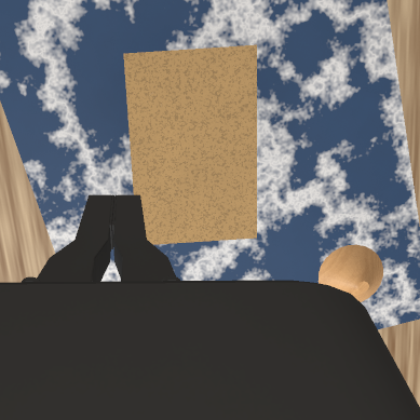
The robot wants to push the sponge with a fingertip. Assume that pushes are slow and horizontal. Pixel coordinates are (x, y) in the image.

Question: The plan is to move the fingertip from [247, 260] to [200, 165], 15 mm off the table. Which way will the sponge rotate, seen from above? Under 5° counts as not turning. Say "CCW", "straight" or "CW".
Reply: straight
